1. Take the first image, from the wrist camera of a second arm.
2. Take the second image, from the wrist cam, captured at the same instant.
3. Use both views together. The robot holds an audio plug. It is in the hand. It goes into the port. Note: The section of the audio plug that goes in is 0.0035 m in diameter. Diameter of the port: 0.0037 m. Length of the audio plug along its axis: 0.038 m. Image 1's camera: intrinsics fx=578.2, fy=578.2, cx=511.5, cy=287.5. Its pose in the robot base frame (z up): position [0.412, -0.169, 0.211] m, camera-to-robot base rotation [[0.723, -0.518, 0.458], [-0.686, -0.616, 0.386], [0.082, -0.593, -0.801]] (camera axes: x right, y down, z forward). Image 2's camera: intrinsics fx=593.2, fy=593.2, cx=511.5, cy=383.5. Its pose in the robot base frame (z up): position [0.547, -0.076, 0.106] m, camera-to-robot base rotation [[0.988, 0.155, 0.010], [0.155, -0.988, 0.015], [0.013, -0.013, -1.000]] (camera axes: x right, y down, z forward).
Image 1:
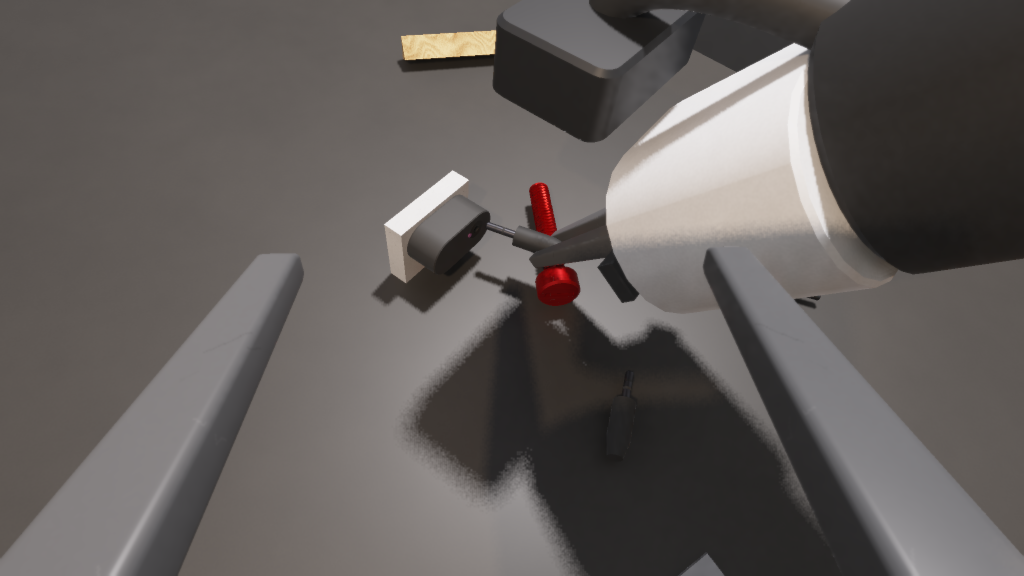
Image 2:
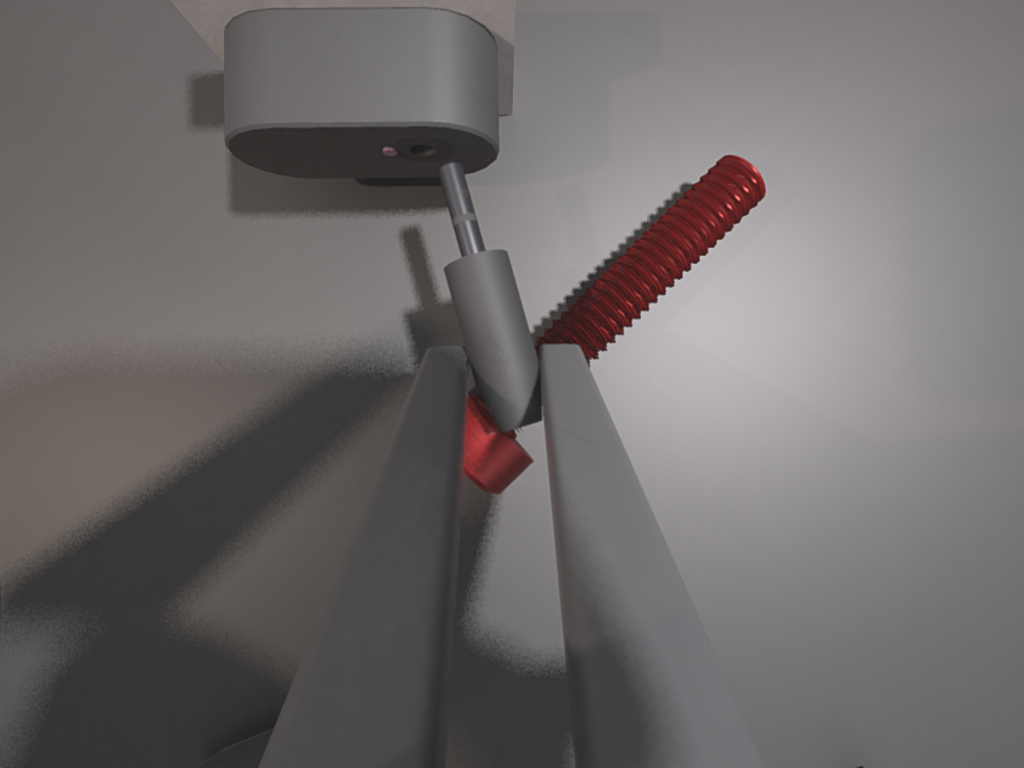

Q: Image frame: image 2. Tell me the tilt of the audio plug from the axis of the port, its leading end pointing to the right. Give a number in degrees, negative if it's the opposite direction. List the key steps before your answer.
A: Leading end at (448, 165)
30 mm back along its center line: (506, 372)
If it were straight, that would be at (452, 380)
The difference has a component of 54.2 px to the right
At about 7.22 px/mm, that's 54.2 / 7.22 = 7.5 mm
Its rear end leans asin(7.5 / 30) = 14° that way, so its leading end points to the left
Answer: -14
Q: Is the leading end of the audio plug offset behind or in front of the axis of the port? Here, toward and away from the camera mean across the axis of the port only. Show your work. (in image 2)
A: Image 2: leading end at (448, 165), port at (422, 149)
Image 1: leading end at (486, 225), port at (476, 229)
Let g be the gap along the axis, d the offset away from image 2's camera, and s the offset to the right in image 2
s ≈ 3.6 mm
In image 2 it looks 1.9 mm out along the axis: 0.93 g + 0.38 d - 0.01 s = 1.9
In image 1 it looks -3.9 mm across the axis (down is positive): 0.67 d - 0.74 s = -3.9
Solving: g = 2.8 mm, d = -1.8 mm
Answer: In front
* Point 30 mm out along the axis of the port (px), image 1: (531, 263)
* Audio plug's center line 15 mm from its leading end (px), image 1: (518, 236)
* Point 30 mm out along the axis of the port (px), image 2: (425, 361)
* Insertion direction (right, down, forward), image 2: [-0.02, -1.00, 0.01]
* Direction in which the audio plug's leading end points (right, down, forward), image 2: [-0.27, -0.96, 0.02]
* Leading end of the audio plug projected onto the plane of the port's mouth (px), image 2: (448, 145)
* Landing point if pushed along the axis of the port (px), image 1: (481, 222)
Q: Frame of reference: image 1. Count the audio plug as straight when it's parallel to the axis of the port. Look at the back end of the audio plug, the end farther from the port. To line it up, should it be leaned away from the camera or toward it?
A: Toward it
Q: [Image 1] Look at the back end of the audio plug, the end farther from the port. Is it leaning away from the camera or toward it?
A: Away
